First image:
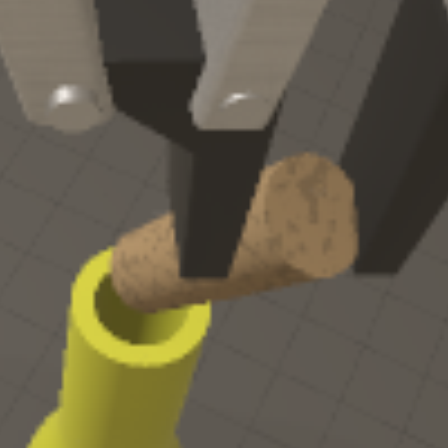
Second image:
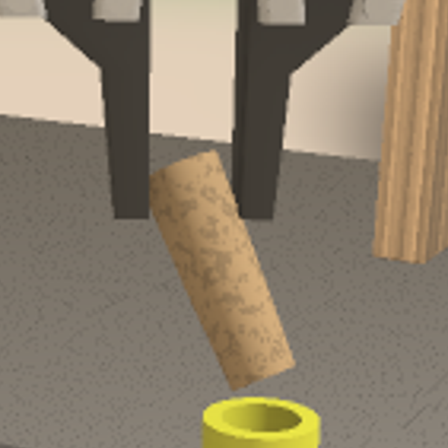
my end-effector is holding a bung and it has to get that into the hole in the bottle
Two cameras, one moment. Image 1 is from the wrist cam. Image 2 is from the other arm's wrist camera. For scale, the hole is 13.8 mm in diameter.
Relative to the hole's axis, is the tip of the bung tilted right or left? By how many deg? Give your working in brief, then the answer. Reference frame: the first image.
Tip at x=146, y=271
30 mm back along its center line: x=273, y=229
If it were straight, that would be at x=172, y=135
The difference has a component of 116.1 px right
At about 8.47 px/mm, that's 116.1 / 8.47 = 13.7 mm
Its tail end leans asin(13.7 / 30) = 27° that way, so its tip points left
So: Left, 27°
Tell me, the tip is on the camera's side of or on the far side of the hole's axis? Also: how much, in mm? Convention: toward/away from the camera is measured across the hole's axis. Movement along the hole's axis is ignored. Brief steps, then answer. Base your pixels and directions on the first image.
The first image: tip at x=146, y=271, hole at x=141, y=303
The second image: tip at x=263, y=378, hole at x=261, y=417
Let g be the gap along the axis, d the offset away from the first image's camera, and s the offset to the right in the first image
s ≈ -0.1 mm
In the first image it looks 4.5 mm out along the axis: 0.52 g + 0.86 d = 4.5
In the second image it looks 6.7 mm out along the axis: 0.94 g - 0.35 d + 0.04 s = 6.7
Solving: g = 7.4 mm, d = 0.8 mm
So: Far side, 0.8 mm
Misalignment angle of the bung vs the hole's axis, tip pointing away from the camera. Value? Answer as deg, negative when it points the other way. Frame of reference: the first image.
16
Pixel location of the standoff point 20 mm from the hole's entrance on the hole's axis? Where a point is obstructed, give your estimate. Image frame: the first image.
x=157, y=224
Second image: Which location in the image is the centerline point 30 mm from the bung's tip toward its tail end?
x=196, y=213
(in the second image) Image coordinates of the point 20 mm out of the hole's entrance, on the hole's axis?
x=267, y=305
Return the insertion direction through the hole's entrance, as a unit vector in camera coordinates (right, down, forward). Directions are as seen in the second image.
[-0.04, 0.93, 0.37]
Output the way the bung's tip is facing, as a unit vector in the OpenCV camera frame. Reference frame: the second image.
[0.38, 0.92, 0.04]
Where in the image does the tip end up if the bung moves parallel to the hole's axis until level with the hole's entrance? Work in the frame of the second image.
x=261, y=419
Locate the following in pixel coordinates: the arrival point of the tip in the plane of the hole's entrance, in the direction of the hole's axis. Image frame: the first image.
x=141, y=298
